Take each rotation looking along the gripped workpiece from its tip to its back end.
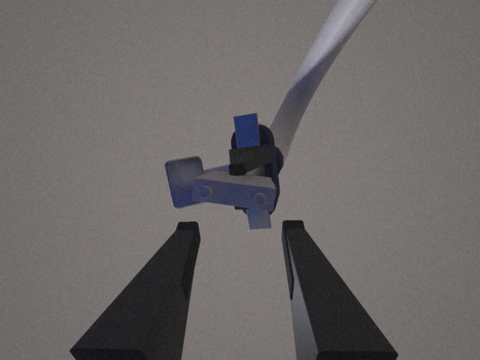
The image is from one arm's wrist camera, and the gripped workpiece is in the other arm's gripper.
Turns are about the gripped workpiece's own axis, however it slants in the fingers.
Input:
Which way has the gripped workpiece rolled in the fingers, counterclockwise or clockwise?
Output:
Clockwise
